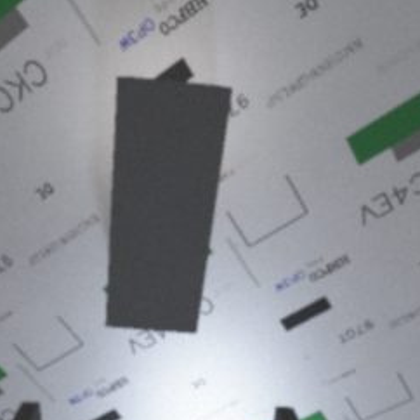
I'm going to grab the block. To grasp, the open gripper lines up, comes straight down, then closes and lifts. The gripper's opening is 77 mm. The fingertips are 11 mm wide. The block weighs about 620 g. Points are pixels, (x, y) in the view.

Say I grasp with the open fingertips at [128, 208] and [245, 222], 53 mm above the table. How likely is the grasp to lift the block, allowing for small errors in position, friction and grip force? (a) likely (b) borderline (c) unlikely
c
